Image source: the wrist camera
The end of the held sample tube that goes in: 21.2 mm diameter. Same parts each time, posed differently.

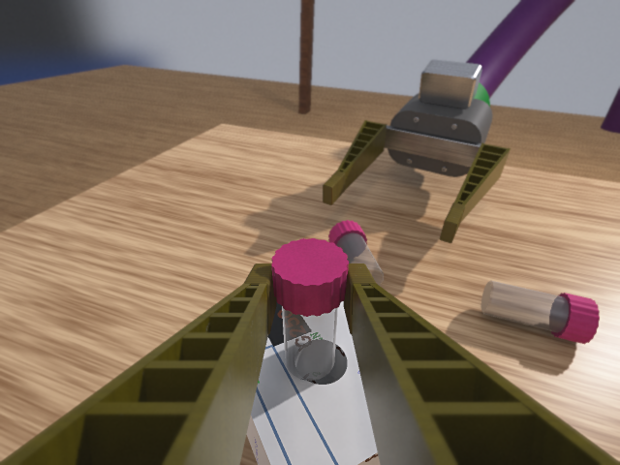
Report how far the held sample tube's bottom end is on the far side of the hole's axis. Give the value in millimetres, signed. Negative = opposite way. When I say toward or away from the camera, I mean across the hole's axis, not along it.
0

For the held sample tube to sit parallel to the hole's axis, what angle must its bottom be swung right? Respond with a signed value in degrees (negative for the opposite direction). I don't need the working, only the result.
-2

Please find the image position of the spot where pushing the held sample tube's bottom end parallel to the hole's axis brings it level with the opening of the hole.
[309, 360]

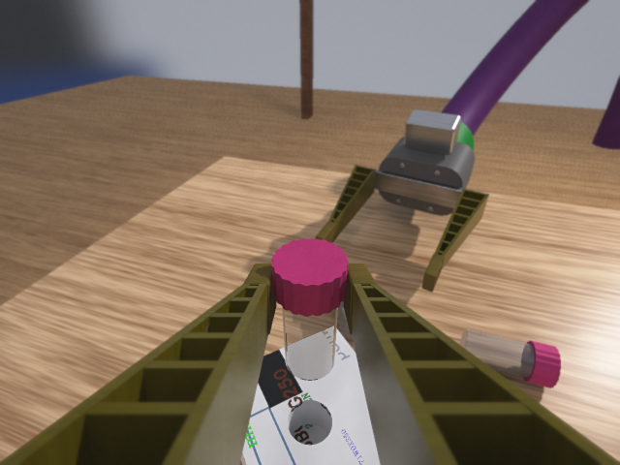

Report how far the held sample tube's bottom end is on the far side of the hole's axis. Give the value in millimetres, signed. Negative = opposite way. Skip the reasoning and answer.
0

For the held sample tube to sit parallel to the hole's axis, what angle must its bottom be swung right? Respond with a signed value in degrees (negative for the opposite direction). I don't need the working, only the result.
0

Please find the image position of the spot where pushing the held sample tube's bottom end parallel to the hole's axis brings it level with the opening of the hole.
[309, 421]

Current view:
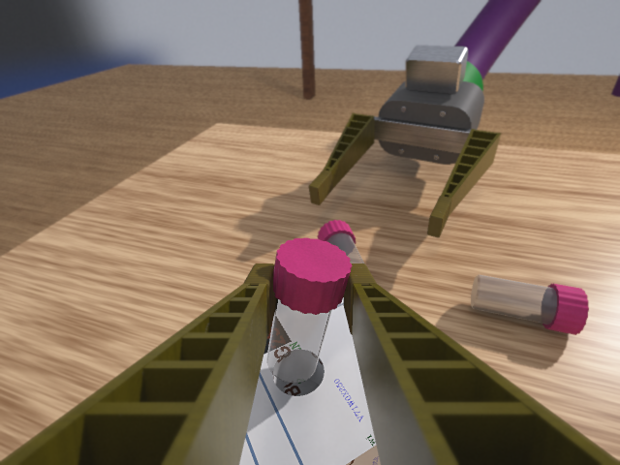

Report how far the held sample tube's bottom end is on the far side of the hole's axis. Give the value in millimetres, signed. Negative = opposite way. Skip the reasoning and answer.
-1

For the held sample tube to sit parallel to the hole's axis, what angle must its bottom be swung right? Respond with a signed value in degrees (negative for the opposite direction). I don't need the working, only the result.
13

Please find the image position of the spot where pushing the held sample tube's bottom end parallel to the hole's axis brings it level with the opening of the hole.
[293, 374]

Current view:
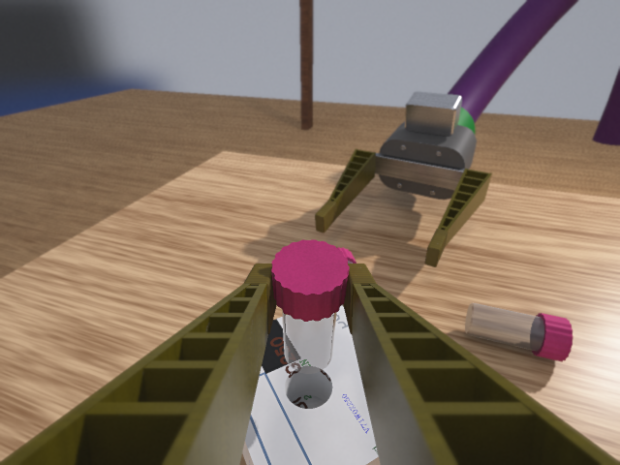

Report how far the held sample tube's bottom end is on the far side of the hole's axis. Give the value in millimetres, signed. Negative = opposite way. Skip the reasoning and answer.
0

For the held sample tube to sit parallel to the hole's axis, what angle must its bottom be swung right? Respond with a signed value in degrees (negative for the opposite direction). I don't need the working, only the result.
1

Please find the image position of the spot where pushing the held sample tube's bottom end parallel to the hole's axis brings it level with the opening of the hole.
[308, 386]

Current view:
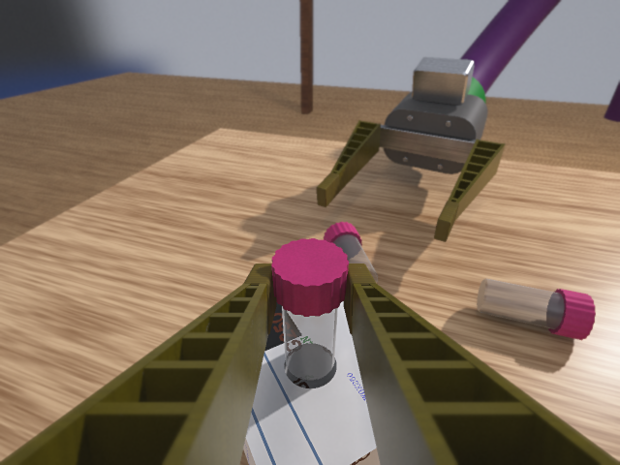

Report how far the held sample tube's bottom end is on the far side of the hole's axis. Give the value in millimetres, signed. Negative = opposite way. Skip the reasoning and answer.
1

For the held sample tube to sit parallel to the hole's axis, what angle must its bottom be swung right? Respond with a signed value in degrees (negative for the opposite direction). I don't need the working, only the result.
0

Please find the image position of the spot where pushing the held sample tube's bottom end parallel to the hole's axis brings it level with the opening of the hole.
[310, 363]

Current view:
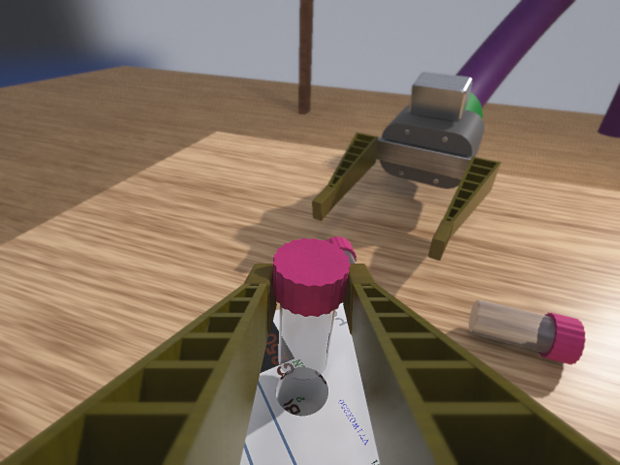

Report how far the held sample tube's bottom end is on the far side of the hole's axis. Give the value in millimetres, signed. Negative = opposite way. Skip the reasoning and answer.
7

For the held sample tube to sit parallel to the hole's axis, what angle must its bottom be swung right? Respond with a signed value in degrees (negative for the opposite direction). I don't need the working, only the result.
2

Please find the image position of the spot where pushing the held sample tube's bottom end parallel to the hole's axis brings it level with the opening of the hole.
[302, 375]

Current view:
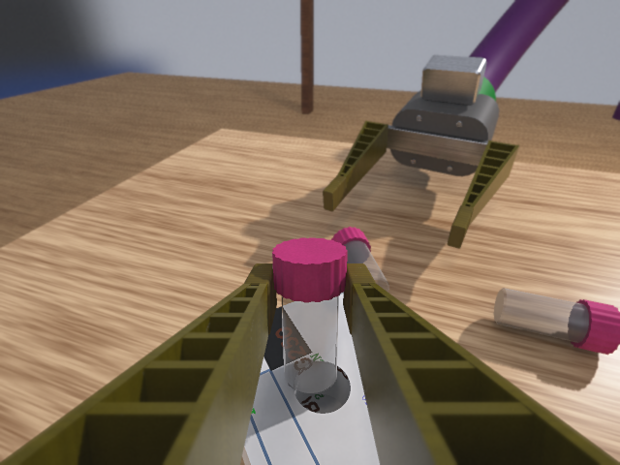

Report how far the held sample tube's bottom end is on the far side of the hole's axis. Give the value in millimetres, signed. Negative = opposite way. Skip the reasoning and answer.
3

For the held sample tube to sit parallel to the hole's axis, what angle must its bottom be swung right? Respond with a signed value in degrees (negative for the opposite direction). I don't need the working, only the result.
-1

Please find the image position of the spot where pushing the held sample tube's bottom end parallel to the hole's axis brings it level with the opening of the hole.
[310, 379]

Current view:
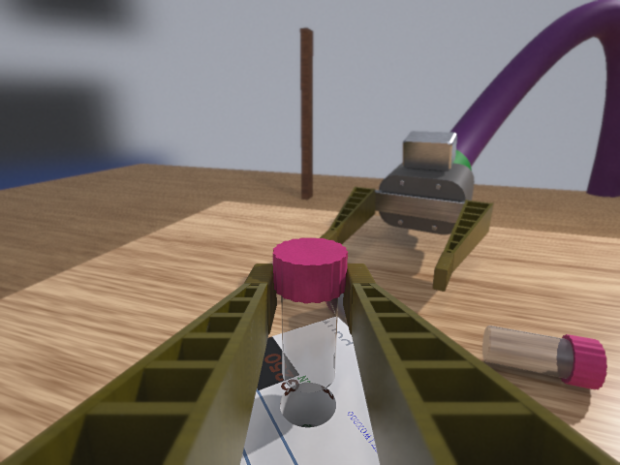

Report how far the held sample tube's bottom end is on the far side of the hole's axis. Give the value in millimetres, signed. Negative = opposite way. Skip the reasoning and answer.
4

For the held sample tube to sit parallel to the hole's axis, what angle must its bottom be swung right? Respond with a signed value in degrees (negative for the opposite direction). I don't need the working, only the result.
1

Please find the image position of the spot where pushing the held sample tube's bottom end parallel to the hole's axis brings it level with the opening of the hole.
[309, 395]
